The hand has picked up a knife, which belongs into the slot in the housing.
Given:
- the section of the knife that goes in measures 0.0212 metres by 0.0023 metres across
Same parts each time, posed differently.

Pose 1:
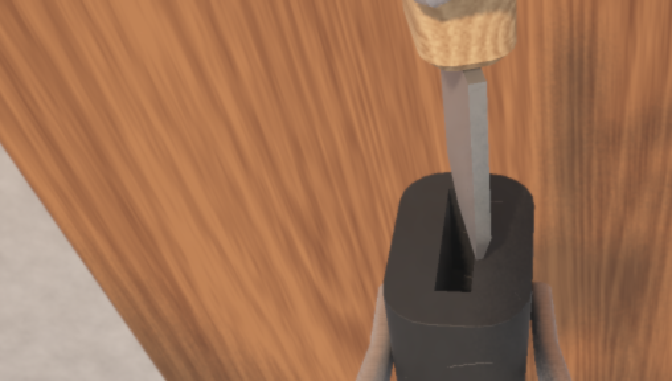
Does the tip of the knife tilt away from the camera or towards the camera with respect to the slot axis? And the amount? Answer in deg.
away, 1°
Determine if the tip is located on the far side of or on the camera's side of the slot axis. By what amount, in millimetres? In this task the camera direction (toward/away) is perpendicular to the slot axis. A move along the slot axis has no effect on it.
camera's side, 0.4 mm
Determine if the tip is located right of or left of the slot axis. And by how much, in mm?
right, 1.9 mm
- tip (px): [470, 230]

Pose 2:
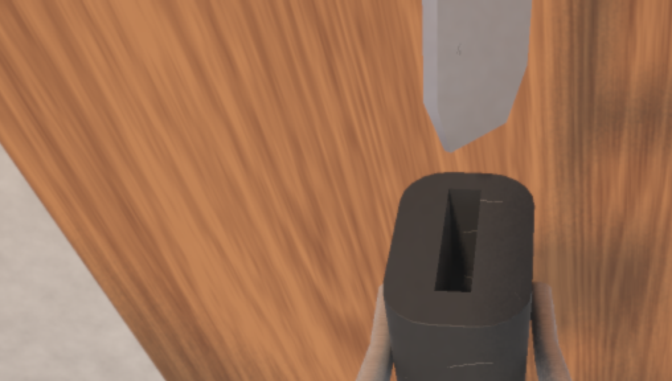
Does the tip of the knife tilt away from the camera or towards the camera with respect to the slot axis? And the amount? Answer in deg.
towards, 11°
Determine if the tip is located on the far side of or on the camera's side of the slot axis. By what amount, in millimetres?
far side, 0.4 mm
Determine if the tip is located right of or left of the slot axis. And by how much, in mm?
right, 3.1 mm
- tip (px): [476, 136]

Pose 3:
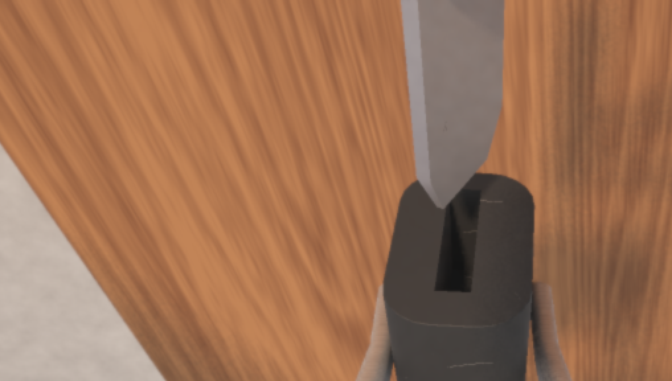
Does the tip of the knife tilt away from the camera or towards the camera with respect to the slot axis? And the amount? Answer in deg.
0°
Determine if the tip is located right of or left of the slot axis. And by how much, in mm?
right, 0.9 mm
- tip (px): [462, 182]

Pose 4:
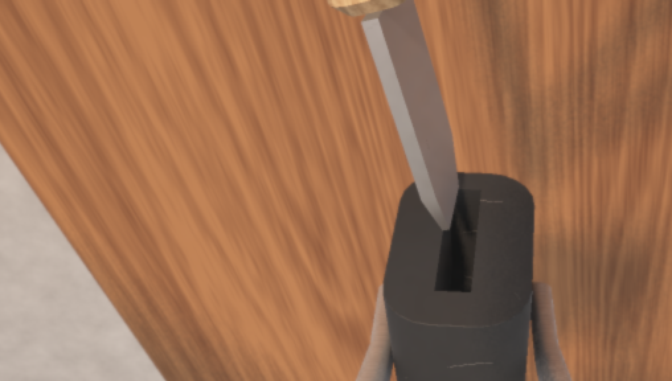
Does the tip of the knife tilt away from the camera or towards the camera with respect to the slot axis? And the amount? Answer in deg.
towards, 12°
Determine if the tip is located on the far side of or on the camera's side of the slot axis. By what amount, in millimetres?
far side, 3.2 mm
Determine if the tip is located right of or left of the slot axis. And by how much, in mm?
left, 1.2 mm
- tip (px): [451, 207]

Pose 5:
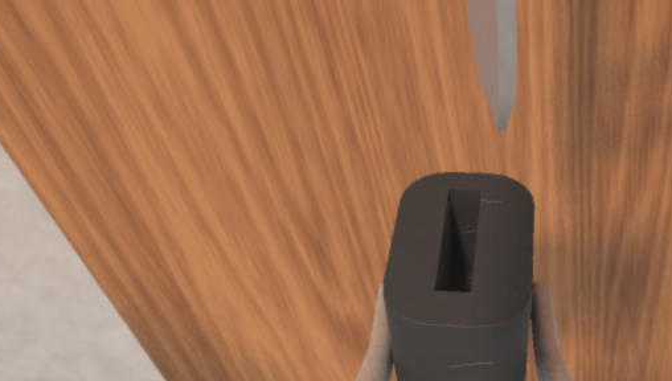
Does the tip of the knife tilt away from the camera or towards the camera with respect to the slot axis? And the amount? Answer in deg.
towards, 1°
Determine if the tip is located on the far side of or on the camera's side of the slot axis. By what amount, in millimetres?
far side, 2.3 mm
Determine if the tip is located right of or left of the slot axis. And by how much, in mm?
right, 5.4 mm
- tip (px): [492, 103]

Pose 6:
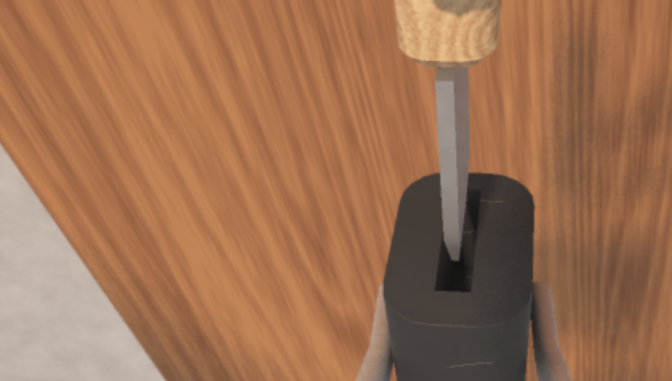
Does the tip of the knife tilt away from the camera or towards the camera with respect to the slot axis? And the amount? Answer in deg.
0°
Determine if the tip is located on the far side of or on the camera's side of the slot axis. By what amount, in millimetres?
0.0 mm
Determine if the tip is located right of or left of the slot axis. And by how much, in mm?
0.0 mm
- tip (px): [459, 231]

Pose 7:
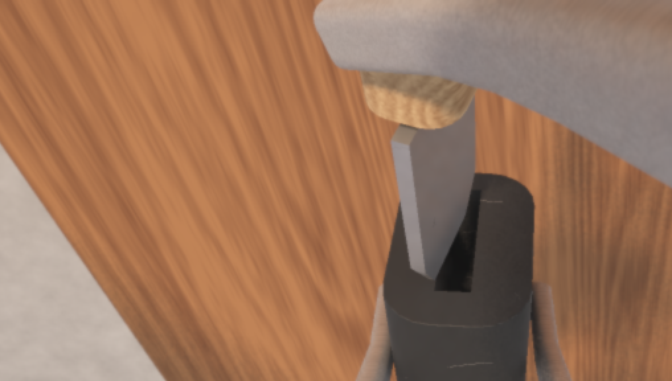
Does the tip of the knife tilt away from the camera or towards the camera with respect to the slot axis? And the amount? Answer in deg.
away, 11°
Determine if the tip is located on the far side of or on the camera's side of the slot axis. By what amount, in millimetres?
camera's side, 4.3 mm
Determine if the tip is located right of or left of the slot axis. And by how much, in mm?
left, 2.1 mm
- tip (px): [447, 246]

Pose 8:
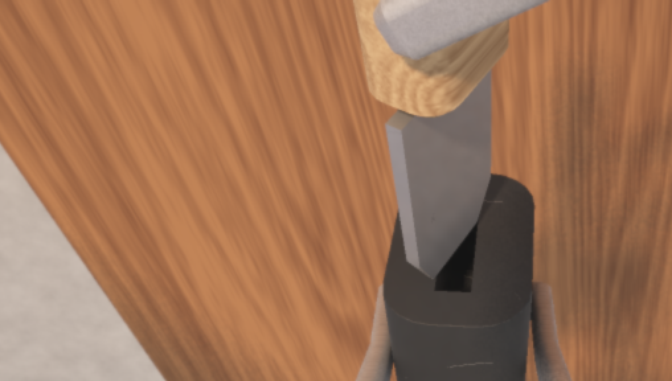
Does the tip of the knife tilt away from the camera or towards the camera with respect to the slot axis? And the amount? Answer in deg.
away, 7°
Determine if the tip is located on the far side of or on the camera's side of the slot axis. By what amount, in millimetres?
camera's side, 3.6 mm
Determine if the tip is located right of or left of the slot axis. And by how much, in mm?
left, 1.1 mm
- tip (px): [452, 248]
